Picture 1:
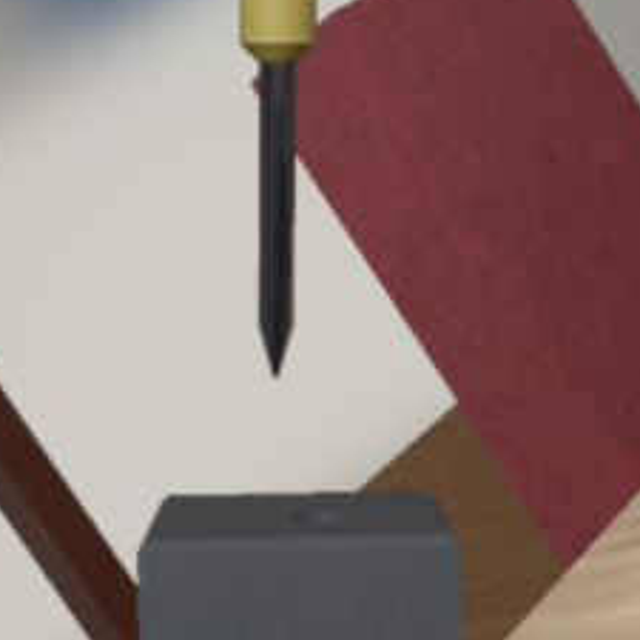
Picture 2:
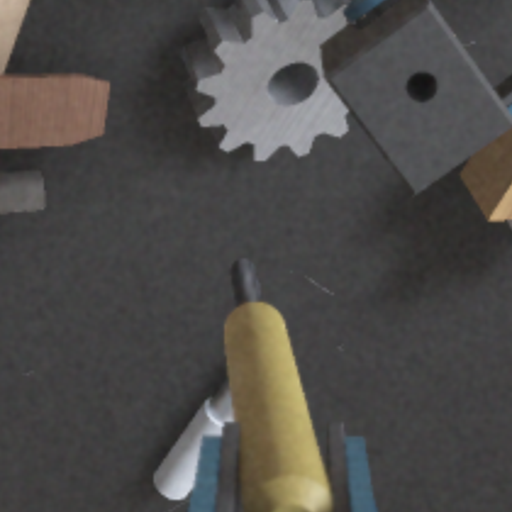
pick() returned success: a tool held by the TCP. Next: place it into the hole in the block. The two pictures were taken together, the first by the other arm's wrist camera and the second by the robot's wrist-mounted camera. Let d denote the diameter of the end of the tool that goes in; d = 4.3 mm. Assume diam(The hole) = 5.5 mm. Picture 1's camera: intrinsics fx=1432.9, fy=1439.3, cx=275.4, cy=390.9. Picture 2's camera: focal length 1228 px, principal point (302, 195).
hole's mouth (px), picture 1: (321, 516)
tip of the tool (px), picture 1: (275, 378)
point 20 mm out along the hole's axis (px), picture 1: (317, 294)
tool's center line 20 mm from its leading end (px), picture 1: (276, 211)
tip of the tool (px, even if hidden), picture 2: (241, 261)
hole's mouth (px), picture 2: (421, 86)
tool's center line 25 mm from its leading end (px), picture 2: (249, 303)
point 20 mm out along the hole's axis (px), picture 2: (434, 115)
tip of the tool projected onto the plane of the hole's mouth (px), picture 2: (242, 244)
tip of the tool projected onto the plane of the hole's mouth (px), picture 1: (277, 445)
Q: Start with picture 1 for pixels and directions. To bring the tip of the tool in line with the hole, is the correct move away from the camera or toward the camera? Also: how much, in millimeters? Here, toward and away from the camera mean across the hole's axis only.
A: toward, 43 mm
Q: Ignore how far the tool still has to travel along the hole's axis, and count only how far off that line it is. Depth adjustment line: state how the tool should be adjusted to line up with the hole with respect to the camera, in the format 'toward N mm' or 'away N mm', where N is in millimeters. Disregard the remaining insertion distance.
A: toward 43 mm
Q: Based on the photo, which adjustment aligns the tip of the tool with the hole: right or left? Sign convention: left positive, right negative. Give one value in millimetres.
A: -4
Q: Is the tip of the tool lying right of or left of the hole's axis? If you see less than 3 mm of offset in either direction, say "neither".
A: left
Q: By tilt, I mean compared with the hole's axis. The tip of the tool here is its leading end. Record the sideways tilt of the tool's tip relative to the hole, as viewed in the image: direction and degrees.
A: Left, 2°
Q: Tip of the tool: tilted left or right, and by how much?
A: Left by 2°
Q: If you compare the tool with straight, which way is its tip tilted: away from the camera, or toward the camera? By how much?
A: Away from the camera, 8 degrees
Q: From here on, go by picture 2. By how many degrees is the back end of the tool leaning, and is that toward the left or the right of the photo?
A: 6°, toward the right.
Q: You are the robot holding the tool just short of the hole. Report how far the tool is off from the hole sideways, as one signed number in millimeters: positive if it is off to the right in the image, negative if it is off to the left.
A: -35 mm
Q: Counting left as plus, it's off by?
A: 35 mm
